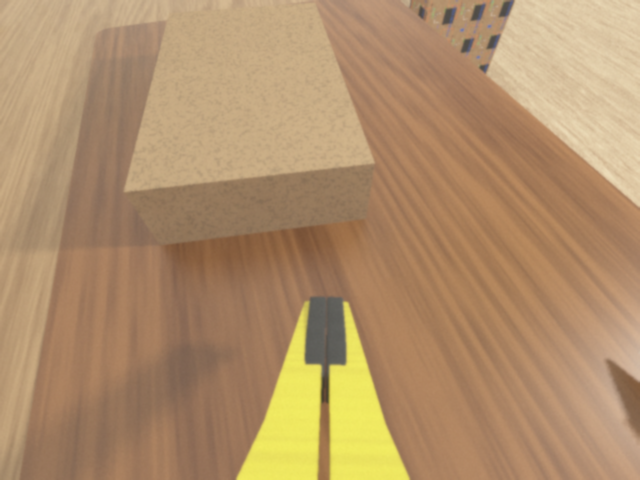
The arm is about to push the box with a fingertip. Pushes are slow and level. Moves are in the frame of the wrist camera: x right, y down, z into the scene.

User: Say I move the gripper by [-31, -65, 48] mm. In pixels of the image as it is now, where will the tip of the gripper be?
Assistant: [262, 155]

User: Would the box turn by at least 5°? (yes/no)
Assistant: no

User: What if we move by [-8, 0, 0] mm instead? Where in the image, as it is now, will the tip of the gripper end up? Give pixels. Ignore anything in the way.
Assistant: [304, 307]

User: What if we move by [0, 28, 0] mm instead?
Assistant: [326, 386]

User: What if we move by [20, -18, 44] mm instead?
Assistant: [365, 251]

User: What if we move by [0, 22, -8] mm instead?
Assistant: [326, 378]

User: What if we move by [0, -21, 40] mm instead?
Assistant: [324, 246]

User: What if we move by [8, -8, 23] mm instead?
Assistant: [344, 277]
